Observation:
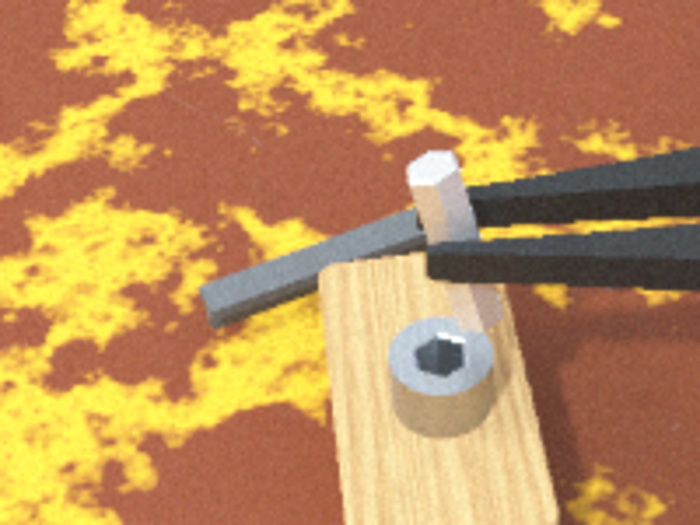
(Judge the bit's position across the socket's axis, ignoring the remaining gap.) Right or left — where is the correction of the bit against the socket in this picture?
Left
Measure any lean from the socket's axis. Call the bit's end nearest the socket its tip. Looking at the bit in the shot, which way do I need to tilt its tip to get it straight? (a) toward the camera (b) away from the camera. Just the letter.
b
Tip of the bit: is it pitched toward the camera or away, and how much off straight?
Toward, 10°
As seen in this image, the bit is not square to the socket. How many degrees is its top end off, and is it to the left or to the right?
14 degrees, to the left
